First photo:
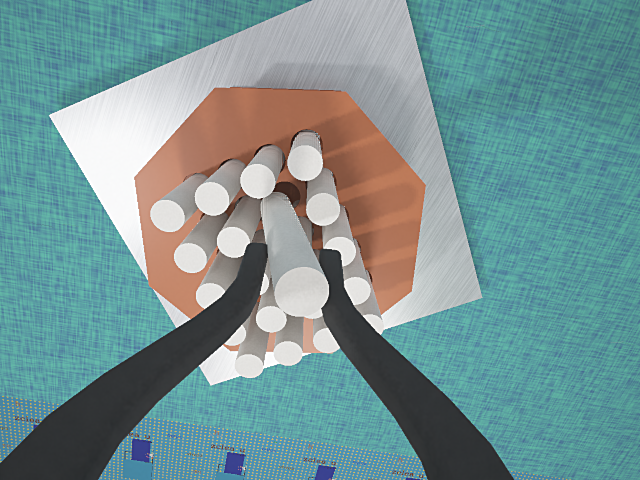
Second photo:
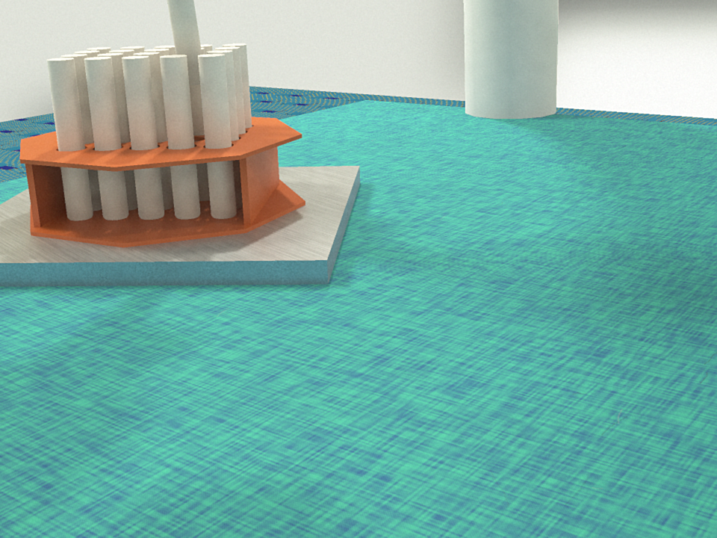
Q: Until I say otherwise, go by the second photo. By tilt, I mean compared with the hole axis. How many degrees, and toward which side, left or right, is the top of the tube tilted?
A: 4 degrees, left
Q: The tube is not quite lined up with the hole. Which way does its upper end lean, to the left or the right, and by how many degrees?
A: To the left, 4°
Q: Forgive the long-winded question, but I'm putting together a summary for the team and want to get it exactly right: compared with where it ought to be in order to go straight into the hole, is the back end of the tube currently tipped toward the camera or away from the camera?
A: Toward
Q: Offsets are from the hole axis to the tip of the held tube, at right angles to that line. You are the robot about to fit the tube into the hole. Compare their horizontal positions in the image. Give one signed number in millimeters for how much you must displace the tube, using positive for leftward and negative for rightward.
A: +4 mm
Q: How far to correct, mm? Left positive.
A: 4 mm
